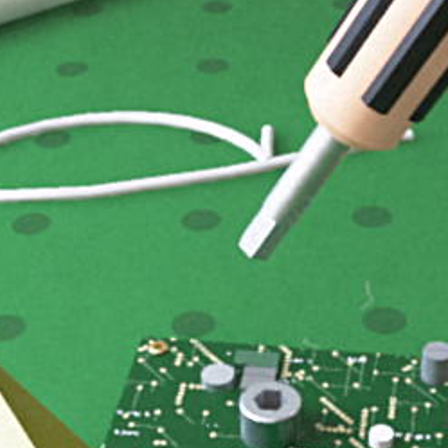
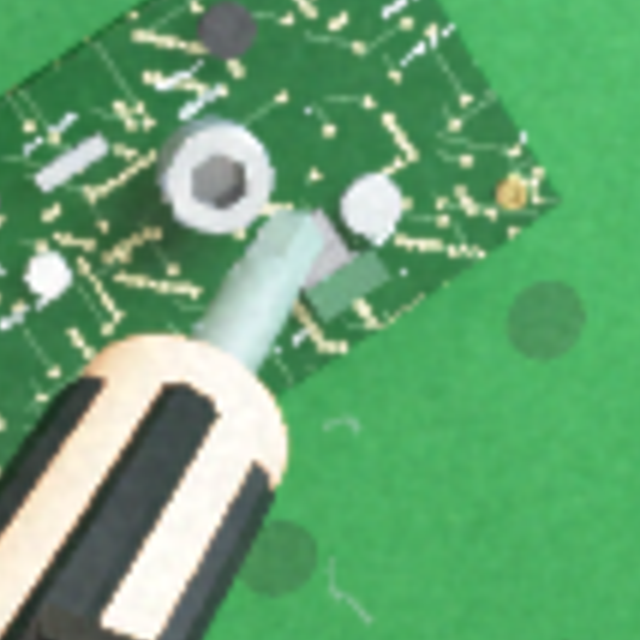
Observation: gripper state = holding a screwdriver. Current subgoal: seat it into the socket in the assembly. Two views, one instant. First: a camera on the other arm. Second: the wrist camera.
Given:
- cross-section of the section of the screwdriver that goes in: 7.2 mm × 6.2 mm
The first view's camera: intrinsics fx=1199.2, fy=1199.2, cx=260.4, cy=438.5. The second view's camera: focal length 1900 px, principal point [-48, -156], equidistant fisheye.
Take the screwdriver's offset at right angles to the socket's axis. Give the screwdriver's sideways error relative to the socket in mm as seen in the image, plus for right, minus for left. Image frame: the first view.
-2.5 mm

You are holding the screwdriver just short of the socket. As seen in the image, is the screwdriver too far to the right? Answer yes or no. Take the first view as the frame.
No

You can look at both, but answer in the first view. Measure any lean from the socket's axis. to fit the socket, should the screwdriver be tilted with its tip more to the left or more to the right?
right

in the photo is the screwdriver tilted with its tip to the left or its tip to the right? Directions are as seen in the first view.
left

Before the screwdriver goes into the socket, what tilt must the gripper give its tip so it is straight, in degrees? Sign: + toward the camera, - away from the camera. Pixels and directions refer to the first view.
+4.4°

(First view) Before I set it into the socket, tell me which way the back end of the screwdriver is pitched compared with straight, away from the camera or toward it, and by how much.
Toward the camera by 4.4°
